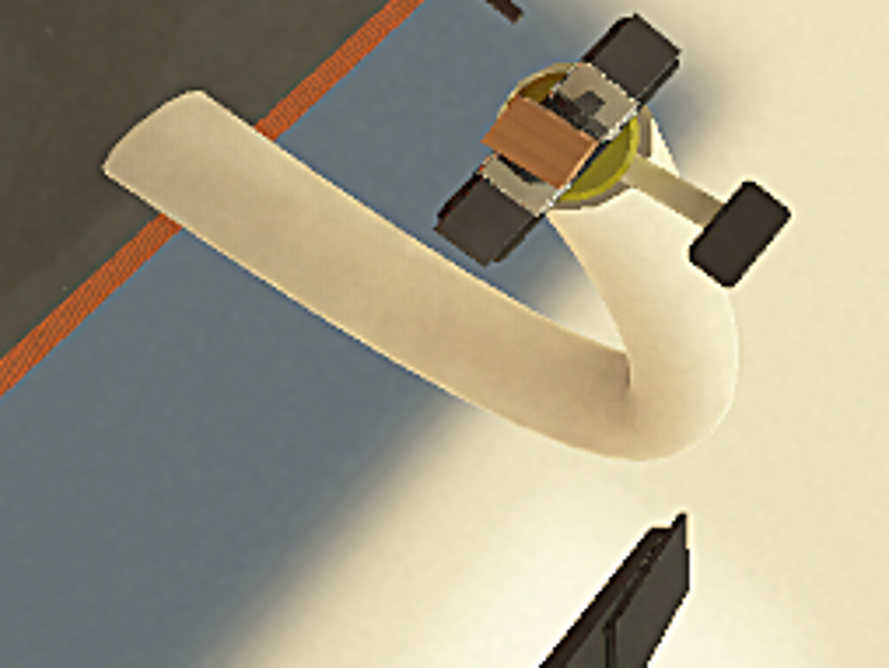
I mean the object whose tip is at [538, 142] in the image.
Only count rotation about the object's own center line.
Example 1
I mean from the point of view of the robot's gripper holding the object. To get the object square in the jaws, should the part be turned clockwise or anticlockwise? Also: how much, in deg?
anticlockwise, 6°
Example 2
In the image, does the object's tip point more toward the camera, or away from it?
toward
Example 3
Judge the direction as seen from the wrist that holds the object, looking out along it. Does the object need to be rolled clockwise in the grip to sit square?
no
